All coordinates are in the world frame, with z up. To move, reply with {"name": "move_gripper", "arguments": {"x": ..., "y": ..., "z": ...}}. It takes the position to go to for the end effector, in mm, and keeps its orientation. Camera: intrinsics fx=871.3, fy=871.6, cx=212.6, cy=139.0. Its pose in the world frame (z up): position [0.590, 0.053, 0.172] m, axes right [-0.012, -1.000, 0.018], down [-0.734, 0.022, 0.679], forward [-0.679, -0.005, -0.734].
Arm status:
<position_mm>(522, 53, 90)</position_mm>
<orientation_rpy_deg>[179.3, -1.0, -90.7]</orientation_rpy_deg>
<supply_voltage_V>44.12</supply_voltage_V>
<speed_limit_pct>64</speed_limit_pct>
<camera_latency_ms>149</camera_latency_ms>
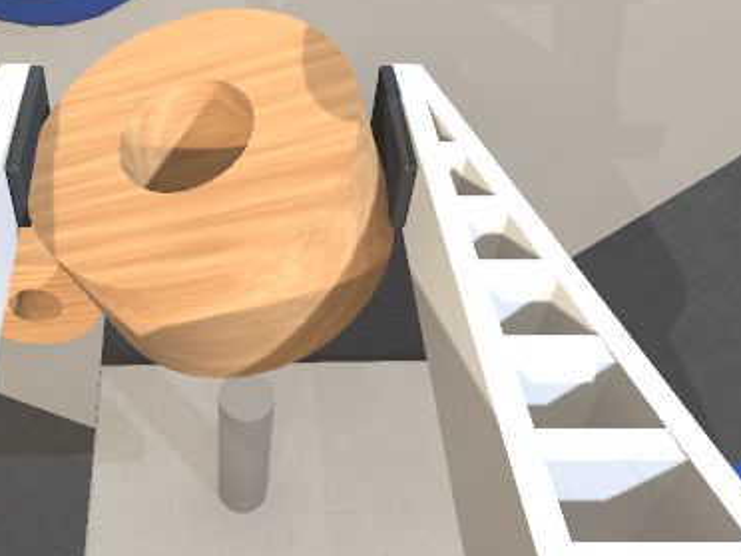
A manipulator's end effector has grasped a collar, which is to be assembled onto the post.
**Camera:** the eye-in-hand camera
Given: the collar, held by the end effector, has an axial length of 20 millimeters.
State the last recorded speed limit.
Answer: 64%
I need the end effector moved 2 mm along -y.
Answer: {"name": "move_gripper", "arguments": {"x": 522, "y": 51, "z": 90}}
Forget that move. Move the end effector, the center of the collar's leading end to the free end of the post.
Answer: {"name": "move_gripper", "arguments": {"x": 480, "y": 52, "z": 87}}
